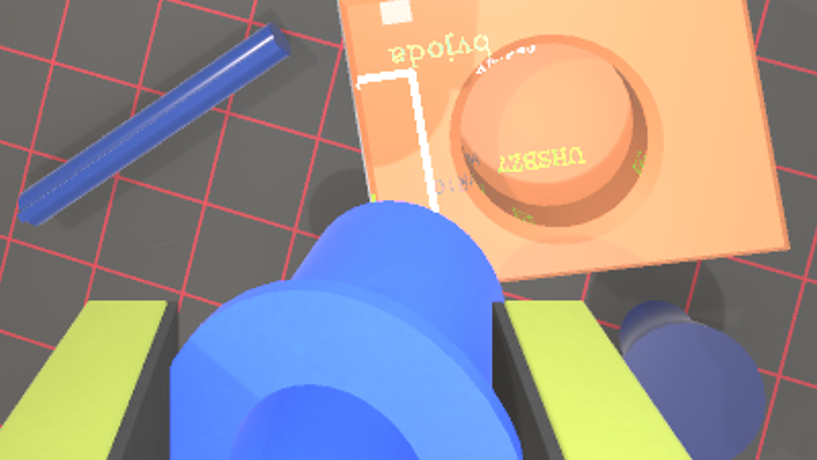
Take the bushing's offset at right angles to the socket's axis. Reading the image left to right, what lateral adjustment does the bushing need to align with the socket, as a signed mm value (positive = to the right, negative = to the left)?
+27.8 mm

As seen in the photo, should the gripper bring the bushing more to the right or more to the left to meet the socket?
It should bring it more to the right.

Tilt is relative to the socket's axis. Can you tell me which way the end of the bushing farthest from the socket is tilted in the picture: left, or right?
Left

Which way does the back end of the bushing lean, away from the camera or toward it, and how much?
Toward the camera, 3.7 degrees.

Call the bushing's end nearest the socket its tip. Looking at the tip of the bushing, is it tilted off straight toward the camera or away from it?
Away

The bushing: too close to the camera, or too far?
Too far

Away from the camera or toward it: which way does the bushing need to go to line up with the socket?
toward
